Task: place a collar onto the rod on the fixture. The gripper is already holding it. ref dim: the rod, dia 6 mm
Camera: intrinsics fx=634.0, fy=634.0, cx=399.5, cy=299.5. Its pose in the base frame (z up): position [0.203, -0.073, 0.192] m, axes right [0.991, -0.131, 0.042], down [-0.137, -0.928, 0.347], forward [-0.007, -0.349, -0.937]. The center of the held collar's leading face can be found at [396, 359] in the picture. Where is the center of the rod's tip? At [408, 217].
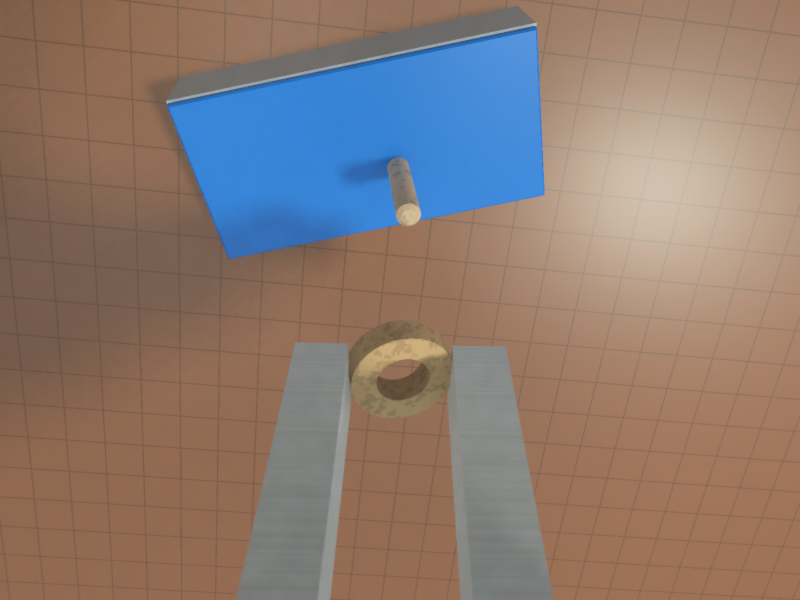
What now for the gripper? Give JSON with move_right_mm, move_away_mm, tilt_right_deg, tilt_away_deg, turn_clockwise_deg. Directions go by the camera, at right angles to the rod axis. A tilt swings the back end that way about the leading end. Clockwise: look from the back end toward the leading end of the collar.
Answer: {"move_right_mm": 8.1, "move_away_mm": -15.0, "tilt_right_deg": -7, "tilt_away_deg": -1, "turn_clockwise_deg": 0}
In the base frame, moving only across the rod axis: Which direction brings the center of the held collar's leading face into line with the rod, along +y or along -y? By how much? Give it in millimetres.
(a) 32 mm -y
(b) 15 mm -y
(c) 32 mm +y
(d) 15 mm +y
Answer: d
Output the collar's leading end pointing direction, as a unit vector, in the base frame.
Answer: [-0.13, 0.27, -0.95]
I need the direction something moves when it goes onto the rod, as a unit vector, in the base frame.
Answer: [-0.02, 0.27, -0.96]
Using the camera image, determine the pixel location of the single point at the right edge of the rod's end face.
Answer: [416, 215]
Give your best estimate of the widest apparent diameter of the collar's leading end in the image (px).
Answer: 101 px
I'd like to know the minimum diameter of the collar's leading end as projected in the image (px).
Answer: 75 px
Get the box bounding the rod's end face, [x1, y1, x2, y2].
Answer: [400, 209, 416, 224]
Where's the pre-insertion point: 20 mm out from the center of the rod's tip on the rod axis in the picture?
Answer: [418, 261]
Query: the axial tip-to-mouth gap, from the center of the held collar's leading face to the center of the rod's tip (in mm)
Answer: 33 mm
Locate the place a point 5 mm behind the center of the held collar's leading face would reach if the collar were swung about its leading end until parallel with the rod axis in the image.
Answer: [399, 375]
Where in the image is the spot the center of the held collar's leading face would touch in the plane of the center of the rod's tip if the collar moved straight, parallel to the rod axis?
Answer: [385, 274]
